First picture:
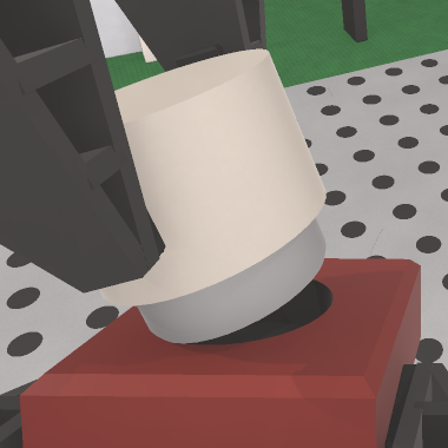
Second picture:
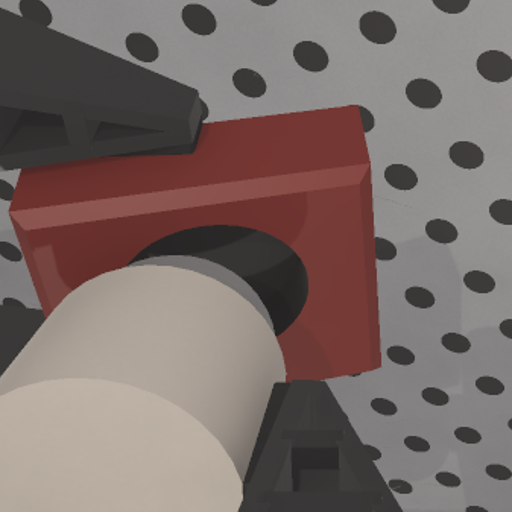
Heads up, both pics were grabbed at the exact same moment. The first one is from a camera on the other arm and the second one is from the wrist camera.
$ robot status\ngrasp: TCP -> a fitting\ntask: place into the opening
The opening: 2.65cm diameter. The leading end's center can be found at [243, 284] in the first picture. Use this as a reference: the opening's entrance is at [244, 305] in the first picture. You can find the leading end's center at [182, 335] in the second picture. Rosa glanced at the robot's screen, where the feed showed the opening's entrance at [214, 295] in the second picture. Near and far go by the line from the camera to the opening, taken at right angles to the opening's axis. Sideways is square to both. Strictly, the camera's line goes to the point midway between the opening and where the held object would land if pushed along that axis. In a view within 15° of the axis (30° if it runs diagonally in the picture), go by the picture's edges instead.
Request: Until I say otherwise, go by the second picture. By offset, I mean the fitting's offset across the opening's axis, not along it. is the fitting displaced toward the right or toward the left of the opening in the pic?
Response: toward the left
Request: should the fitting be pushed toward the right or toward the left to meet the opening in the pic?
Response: toward the right
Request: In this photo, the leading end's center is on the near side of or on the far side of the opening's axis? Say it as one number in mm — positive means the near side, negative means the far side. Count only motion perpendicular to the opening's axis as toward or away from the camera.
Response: -2
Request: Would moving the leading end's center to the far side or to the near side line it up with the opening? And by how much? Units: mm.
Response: Near side, 2 mm
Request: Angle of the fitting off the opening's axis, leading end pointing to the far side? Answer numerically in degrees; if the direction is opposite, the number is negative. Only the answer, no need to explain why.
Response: 15
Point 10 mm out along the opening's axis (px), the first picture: [242, 242]
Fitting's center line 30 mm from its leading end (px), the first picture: [154, 99]
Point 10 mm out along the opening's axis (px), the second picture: [213, 351]
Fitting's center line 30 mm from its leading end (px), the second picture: [97, 502]
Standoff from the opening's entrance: 5 mm
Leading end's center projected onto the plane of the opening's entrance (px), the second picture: [184, 308]
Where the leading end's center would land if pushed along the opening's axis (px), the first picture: [244, 317]
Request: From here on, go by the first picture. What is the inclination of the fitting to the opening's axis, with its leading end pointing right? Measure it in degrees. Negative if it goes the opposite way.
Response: 20
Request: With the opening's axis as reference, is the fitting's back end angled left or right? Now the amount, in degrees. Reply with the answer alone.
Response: Left, 20°
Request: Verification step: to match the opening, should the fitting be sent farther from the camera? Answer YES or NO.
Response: YES
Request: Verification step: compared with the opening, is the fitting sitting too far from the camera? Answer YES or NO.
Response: NO
